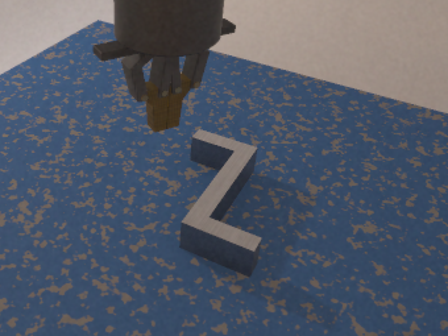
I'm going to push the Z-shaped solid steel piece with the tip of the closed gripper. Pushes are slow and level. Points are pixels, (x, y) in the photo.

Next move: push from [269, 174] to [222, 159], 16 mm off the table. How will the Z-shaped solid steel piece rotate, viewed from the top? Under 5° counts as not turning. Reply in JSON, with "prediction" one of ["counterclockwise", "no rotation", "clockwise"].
{"prediction": "counterclockwise"}
